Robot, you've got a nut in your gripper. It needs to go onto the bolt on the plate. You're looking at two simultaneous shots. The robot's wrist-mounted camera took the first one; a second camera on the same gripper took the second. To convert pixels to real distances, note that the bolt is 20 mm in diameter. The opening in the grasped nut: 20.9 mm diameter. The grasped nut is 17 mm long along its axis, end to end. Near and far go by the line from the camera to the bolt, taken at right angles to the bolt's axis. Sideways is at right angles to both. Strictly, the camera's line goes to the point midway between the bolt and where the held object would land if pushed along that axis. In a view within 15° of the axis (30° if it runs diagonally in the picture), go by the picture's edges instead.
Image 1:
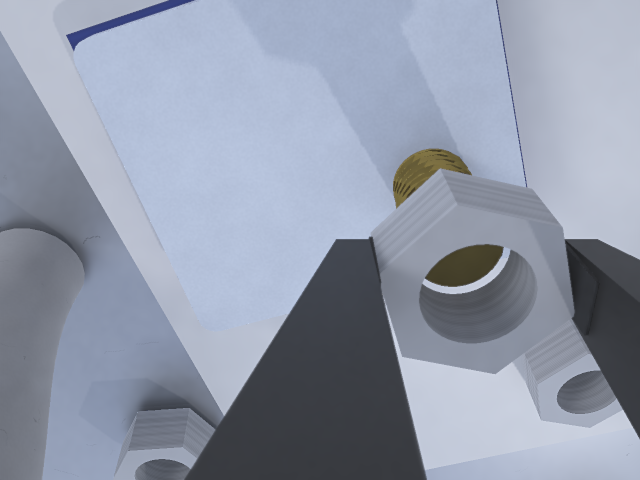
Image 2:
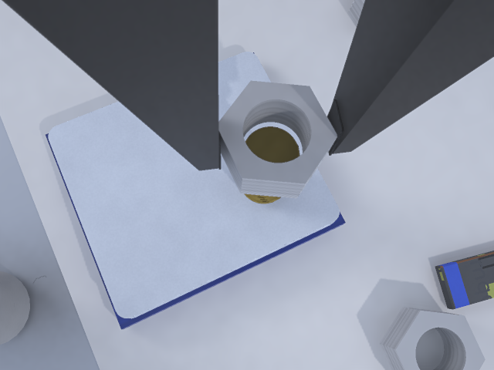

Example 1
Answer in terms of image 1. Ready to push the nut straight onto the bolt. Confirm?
Yes. It's lined up and straight, so guide it straight on.
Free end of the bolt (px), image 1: (457, 248)
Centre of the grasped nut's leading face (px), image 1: (458, 250)
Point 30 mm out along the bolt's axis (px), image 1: (494, 337)
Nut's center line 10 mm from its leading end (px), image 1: (469, 275)
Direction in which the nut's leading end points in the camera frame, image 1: [0.00, -0.46, 0.89]
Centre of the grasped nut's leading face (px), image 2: (271, 150)
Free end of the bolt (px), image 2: (271, 151)
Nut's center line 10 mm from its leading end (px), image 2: (274, 139)
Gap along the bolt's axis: 1.1 mm
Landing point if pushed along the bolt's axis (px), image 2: (271, 151)
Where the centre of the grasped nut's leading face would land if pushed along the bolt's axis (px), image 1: (457, 247)
